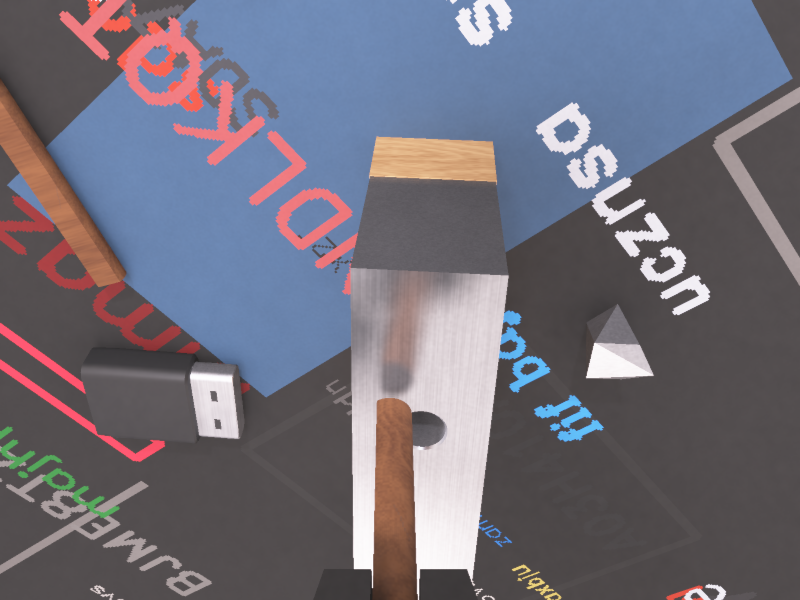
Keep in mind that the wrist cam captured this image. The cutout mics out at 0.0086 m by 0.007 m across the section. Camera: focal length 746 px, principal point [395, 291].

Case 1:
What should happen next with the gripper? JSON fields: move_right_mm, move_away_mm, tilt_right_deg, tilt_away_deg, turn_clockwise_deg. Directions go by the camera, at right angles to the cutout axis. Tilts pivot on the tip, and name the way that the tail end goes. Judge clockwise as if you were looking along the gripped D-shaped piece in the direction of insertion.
{"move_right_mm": 5.7, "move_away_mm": 7.6, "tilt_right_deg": -4, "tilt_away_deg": -2, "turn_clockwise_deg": 1}
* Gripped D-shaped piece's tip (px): [389, 414]
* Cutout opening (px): [421, 430]
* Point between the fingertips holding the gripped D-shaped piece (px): [395, 596]
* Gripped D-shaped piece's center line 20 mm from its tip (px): [389, 509]
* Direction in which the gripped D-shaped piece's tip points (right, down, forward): [0.00, -0.57, 0.82]
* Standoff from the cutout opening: 4.7 mm
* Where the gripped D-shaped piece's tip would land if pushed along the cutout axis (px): [391, 396]
